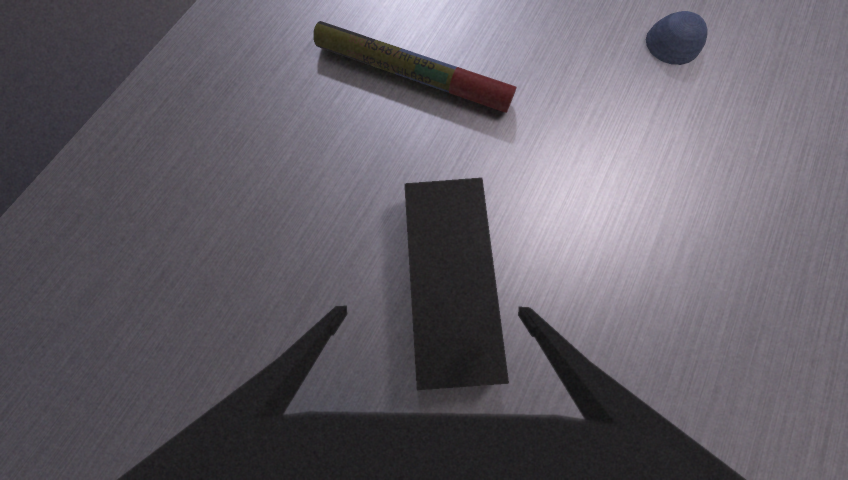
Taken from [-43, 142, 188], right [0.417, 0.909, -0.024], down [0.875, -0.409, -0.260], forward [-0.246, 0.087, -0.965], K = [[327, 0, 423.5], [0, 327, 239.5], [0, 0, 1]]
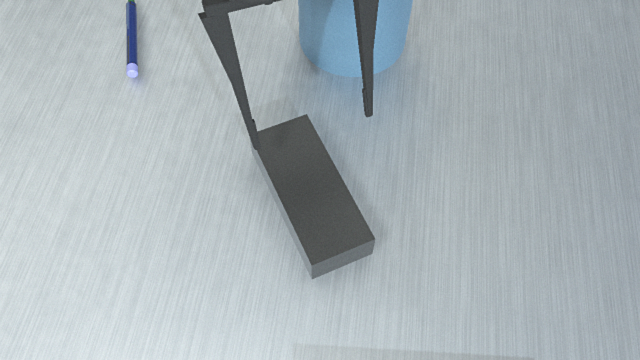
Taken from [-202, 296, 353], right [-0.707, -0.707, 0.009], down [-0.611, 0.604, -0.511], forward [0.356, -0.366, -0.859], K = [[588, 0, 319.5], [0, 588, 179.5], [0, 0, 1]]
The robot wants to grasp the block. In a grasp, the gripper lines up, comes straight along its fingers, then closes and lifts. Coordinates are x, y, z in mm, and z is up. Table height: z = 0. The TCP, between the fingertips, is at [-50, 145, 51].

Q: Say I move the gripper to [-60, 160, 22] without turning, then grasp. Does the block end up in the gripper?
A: Yes

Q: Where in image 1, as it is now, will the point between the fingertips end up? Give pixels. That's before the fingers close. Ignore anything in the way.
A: [451, 282]

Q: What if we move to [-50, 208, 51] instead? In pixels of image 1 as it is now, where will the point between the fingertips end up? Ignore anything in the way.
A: [565, 247]

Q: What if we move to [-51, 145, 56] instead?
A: [430, 306]

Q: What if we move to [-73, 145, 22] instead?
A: [412, 271]
